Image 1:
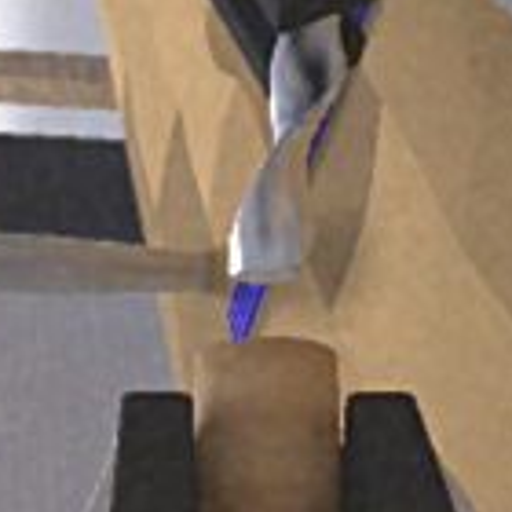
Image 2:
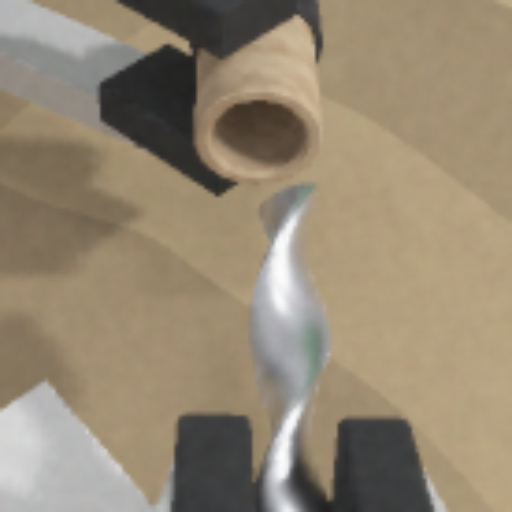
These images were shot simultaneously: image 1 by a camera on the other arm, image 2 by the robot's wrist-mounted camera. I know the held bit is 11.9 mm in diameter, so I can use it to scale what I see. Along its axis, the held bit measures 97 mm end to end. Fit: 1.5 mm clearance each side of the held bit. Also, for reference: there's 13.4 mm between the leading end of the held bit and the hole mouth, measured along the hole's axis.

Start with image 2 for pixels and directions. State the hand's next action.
Tilt the held bit's rear end 13° towards the camera, pivoting on its leading end. Shift the held bit 4 mm left. Then slide it straight in.
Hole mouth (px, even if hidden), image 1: (265, 355)
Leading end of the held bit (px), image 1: (264, 275)
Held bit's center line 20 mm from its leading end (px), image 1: (289, 157)
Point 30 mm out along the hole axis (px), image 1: (260, 162)
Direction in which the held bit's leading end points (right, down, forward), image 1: [-0.22, 0.95, -0.22]
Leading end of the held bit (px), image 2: (287, 200)
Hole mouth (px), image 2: (258, 140)
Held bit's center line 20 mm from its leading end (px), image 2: (290, 317)
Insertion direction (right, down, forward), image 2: [0.03, -0.83, 0.56]
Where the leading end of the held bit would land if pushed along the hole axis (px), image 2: (285, 142)
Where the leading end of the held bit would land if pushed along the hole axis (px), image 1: (265, 363)
